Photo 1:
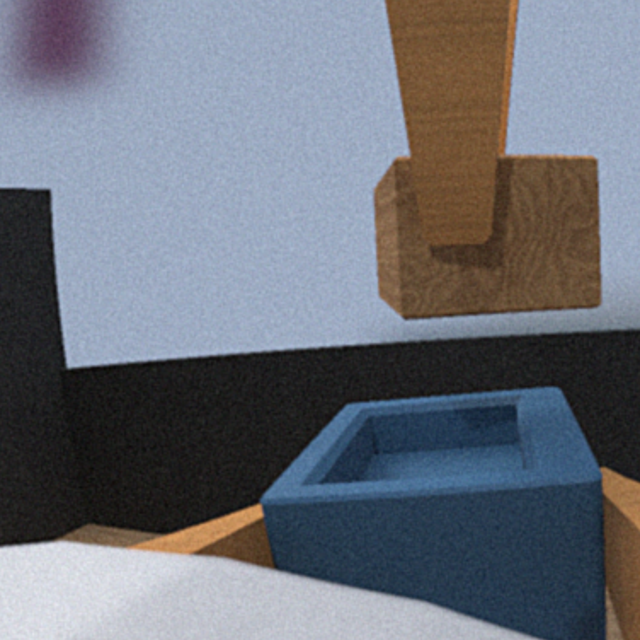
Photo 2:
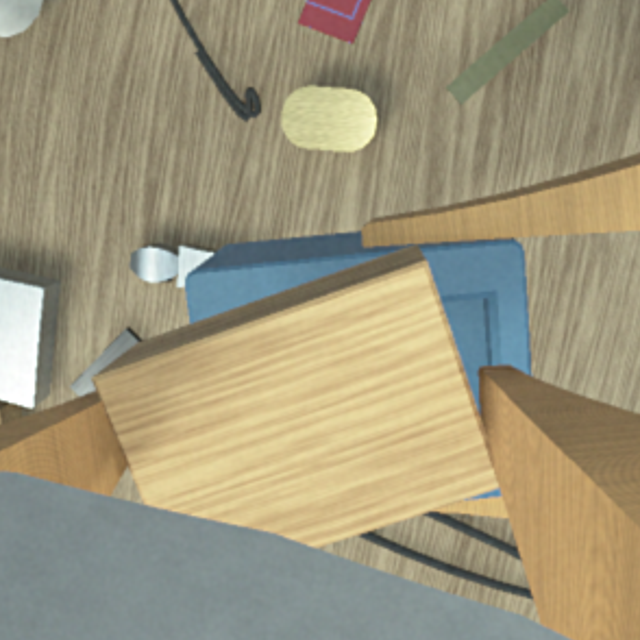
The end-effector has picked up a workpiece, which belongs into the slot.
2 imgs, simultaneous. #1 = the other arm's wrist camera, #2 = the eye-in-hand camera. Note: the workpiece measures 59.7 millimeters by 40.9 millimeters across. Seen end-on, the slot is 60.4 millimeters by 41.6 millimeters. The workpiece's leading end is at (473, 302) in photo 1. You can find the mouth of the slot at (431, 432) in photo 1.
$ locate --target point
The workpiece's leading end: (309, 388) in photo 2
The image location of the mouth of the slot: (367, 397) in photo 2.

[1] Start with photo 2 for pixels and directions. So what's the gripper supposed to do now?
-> Swing the workpiece's back end 3° away from the camera, pivoting on its leading end. Roll it 14° clockwise, as seen from its back end. Move the workpiece 13 mm right and 9 mm away from the camera. Then guide it straight in.
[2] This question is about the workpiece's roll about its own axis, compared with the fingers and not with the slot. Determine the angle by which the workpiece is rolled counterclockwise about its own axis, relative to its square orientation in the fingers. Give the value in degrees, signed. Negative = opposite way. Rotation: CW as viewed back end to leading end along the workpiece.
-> 16
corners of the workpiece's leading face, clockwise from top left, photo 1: (381, 299), (518, 290), (596, 308), (405, 320)
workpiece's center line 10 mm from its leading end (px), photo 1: (471, 260)
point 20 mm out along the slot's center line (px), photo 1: (422, 347)
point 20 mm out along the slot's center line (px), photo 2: (366, 426)
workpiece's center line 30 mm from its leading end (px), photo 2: (296, 434)
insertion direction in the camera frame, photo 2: [0.01, -0.18, 0.98]
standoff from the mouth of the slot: 28 mm
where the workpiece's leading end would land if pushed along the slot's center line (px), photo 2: (319, 352)
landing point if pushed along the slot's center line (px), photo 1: (483, 417)
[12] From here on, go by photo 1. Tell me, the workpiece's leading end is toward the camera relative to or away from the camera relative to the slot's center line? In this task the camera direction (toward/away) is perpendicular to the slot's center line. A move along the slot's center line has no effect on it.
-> away
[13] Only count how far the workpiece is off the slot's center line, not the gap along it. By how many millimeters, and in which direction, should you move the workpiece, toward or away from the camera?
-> 9 mm toward the camera
